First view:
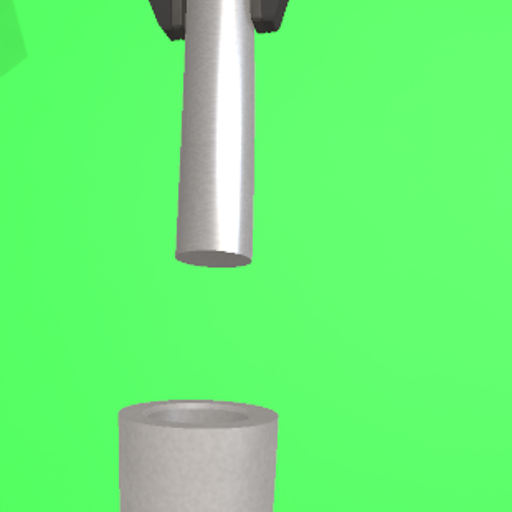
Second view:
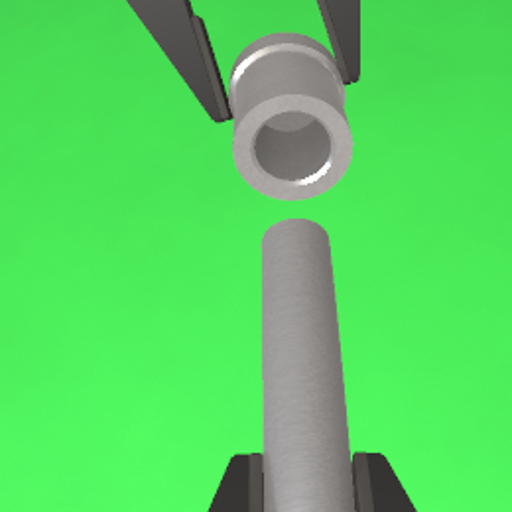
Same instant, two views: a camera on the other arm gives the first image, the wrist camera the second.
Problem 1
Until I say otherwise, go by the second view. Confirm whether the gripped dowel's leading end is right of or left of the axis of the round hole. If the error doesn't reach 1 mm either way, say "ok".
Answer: Left
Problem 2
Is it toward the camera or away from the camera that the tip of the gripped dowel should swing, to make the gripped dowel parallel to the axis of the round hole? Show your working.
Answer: Tip at (295, 243)
30 mm back along its center line: (303, 393)
If it were straight, that would be at (306, 373)
The difference has a component of 21.5 px away from the camera
At about 5.01 px/mm, that's 21.5 / 5.01 = 4.3 mm
Its back end leans asin(4.3 / 30) = 8° that way, so its tip points toward the camera
So: Away
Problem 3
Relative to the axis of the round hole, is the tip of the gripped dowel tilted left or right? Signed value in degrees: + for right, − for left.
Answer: +1
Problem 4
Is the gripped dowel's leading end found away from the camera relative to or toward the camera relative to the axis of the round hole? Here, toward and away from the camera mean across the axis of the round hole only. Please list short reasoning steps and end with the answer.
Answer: The second view: tip at (295, 243), round hole at (293, 149)
The first view: tip at (213, 259), round hole at (198, 412)
Let g be the gap along the axis, d the offset away from the second view's camera, and s the offset to the right in the second view
s ≈ -1.3 mm
In the second view it looks 15.6 mm out along the axis: 0.46 g + 0.89 d + 0.01 s = 15.6
In the first view it looks 22.8 mm out along the axis: 0.98 g + 0.18 d + 0.02 s = 22.8
Solving: g = 22.2 mm, d = 6.1 mm
So: Away
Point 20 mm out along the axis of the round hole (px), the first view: (200, 270)
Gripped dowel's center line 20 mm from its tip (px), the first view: (217, 138)
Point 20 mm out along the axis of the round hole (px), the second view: (299, 205)
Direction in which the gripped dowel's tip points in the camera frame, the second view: [0.00, -0.78, 0.63]
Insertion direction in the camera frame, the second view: [-0.01, -0.68, 0.74]
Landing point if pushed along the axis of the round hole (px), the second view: (289, 178)
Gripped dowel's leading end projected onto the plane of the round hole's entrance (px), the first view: (211, 405)
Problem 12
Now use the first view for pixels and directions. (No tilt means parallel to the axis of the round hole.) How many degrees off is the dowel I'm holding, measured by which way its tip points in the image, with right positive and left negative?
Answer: -2°
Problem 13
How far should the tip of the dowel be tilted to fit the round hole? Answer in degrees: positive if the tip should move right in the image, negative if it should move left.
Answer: +2°
